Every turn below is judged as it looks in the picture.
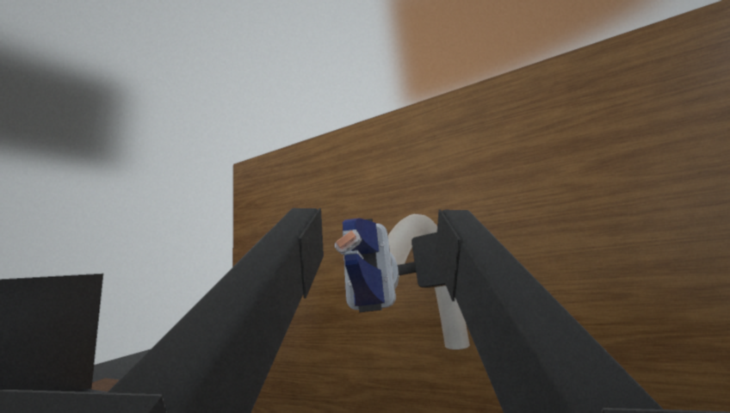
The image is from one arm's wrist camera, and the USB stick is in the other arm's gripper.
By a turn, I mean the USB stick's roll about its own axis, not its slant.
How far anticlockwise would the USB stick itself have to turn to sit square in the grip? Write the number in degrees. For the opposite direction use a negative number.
-32
